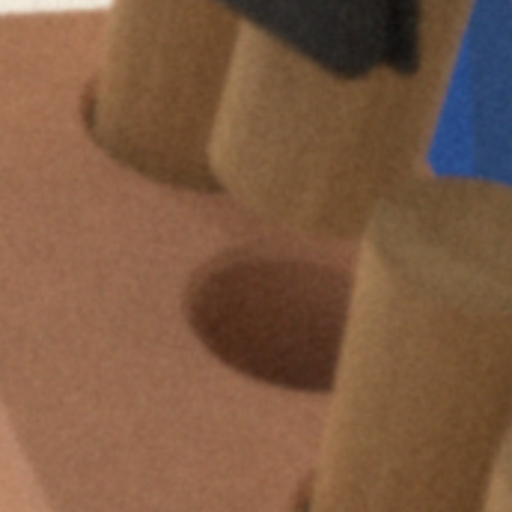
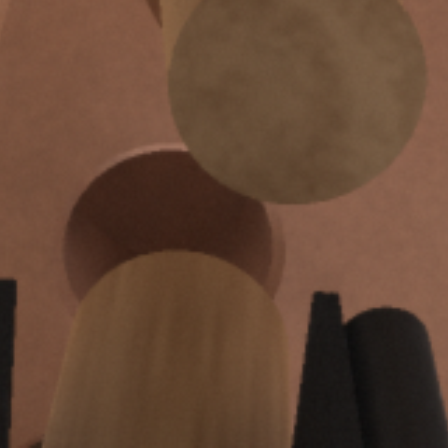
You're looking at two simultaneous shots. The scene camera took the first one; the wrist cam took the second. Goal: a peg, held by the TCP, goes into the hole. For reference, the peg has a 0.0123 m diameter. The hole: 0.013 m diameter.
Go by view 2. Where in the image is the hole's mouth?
x=168, y=254
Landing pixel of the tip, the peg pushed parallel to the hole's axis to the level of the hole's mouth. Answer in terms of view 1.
x=286, y=307
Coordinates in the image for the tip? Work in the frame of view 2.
x=178, y=354
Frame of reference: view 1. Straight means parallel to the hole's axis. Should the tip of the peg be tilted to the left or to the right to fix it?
The tip should be tilted to the right.
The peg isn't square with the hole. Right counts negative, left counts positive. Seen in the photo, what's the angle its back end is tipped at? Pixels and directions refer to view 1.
-4°
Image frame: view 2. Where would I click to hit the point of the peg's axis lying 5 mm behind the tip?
x=173, y=401
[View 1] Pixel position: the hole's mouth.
x=299, y=316
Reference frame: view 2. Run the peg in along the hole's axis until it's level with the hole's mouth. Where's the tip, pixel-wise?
x=172, y=270
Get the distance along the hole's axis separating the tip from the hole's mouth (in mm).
10.1 mm
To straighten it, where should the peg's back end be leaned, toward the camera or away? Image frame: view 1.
It should be leaned toward the camera.
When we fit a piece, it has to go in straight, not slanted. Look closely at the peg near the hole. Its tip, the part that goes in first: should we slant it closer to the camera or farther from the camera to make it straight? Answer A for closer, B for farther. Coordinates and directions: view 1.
B
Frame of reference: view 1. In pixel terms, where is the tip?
x=311, y=175
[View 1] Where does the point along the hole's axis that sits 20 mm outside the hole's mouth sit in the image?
x=351, y=48
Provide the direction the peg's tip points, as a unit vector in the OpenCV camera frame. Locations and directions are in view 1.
[-0.34, 0.71, 0.62]
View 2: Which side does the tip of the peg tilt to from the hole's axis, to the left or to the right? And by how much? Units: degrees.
Right, 6°
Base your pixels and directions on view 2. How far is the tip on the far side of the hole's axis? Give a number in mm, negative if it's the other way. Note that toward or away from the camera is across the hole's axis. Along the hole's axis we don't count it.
1.1
